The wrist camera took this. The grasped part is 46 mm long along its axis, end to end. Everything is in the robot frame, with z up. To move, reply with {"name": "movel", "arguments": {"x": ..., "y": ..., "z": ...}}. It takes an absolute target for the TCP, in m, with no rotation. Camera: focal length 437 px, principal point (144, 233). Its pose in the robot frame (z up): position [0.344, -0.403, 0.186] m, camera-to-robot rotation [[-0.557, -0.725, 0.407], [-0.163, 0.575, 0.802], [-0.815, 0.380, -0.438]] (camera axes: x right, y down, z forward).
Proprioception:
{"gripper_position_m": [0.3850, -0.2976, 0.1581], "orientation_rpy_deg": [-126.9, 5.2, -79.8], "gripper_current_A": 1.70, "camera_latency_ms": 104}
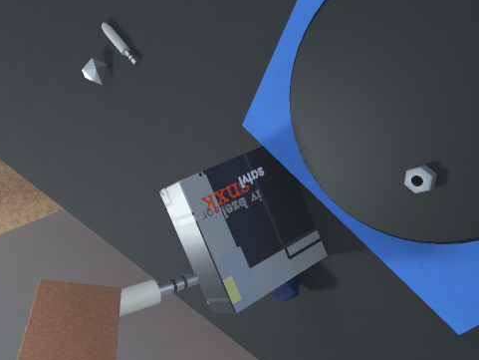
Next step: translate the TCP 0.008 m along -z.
{"name": "movel", "arguments": {"x": 0.3850, "y": -0.2976, "z": 0.1501}}
